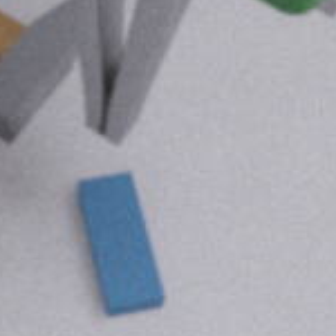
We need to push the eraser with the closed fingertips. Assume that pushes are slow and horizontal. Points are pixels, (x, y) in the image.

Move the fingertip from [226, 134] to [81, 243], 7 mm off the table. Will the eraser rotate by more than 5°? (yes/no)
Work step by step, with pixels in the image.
In the image, it goes mostly left.
The center of mass is at [119, 243].
The push's line passes above the center of mass.
Pushing left, above the center of mass, turns it counterclockwise.
Answer: yes
